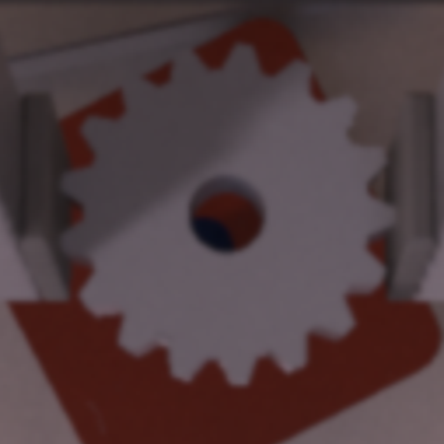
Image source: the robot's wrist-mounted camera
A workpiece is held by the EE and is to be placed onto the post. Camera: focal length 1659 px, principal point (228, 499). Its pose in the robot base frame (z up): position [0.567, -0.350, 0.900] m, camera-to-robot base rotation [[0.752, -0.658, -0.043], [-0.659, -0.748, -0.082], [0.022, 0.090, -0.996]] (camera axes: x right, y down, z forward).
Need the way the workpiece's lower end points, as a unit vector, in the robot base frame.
[-0.01, -0.05, -1.00]
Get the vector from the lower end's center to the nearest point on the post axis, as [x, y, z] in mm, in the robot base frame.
[-2.4, 0.3, 0.0]
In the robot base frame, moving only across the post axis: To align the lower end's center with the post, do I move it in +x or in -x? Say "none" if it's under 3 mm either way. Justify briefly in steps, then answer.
Move right ≈ -2.0 mm, along [0.75, -0.66, 0.00]
Move down in the image ≈ 1.4 mm, along [-0.66, -0.75, 0.00]
x: -2.0 × 0.75 + 1.4 × -0.66 = -2.4 mm
So: none
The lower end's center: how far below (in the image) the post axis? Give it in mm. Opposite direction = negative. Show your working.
Lower end at (226, 228), post at (203, 247)
Gap along the axis ≈ 3.8 mm
Pushed straight on, it lands at (226, 231)
Its miss has a component of 15.4 px up in the image
Scale that way ≈ 11.42 px/mm
Offset = 15.4 / 11.42 = 1.3 mm
So: -1.3
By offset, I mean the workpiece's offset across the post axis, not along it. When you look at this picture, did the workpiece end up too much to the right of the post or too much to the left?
right
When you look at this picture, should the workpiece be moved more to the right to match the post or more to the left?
left
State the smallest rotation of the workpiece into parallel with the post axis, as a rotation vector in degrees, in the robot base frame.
[3, -1, 0]
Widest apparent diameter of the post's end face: 62 px
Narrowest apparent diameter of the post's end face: 61 px
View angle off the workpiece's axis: 6 deg
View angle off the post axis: 3 deg
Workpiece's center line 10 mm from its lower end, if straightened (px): (229, 219)
